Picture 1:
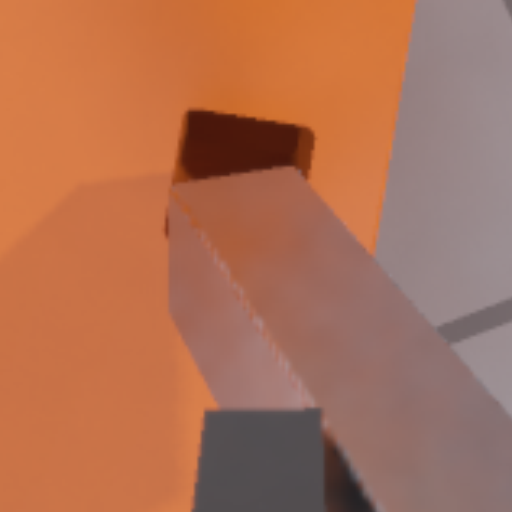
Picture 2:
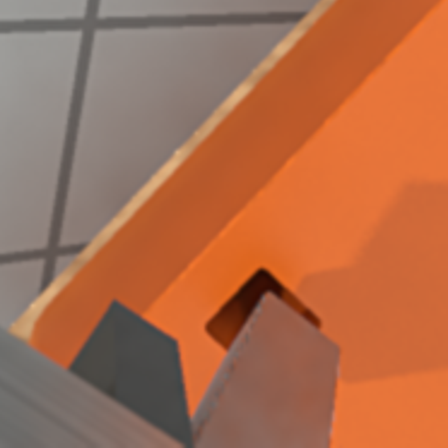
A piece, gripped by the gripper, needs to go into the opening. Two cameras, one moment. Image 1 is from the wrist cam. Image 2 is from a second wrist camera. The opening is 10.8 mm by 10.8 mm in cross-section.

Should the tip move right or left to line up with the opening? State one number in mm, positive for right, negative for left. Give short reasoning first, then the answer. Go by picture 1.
Tip at (232, 239), opening at (239, 184)
Gap along the axis ≈ 8.3 mm
Pushed straight in, it lands at (237, 195)
Its miss has a component of 0.9 px left
Scale that way ≈ 12.5 px/mm
Offset = 0.9 / 12.5 = 0.1 mm
So: 0.1

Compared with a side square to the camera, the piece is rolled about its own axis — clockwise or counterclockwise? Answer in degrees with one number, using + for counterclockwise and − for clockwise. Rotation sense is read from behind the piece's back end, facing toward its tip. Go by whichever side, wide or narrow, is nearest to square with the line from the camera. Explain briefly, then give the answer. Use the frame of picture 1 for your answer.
Across its tip, its midline runs from (167, 250) to (295, 228)
Square to the camera, that would run from (177, 284) to (285, 195)
So it's rolled about 32° clockwise
So: -32

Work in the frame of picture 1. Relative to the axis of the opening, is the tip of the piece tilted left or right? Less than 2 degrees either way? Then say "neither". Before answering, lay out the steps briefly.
Tip at (232, 239)
30 mm back along its center line: (393, 475)
If it were straight, that would be at (206, 479)
The difference has a component of 188.0 px right
At about 18.45 px/mm, that's 188.0 / 18.45 = 10.2 mm
Its back end leans asin(10.2 / 30) = 20° that way, so its tip points left
So: left

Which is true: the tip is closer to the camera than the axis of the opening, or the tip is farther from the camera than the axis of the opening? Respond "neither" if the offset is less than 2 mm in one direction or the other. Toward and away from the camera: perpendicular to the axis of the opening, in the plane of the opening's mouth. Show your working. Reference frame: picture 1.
Picture 1: tip at (232, 239), opening at (239, 184)
Picture 2: tip at (280, 355), opening at (263, 325)
Let g be the gap along the axis, d the offset away from picture 1's camera, and s the offset to the right in picture 1
s ≈ -0.1 mm
In picture 1 it looks 3.8 mm out along the axis: 0.36 g + 0.93 d = 3.8
In picture 2 it looks 3.4 mm out along the axis: 0.45 g - 0.45 d - 0.77 s = 3.4
Solving: g = 8.3 mm, d = 0.9 mm
So: neither

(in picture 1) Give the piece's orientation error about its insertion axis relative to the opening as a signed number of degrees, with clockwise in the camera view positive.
-10°

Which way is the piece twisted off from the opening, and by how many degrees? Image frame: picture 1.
Counterclockwise, 10°
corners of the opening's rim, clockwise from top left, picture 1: (184, 106), (317, 128), (295, 261), (162, 240)
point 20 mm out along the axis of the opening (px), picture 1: (226, 301)
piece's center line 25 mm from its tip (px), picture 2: (256, 430)
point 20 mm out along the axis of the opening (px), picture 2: (296, 420)
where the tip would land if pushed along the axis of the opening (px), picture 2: (268, 320)
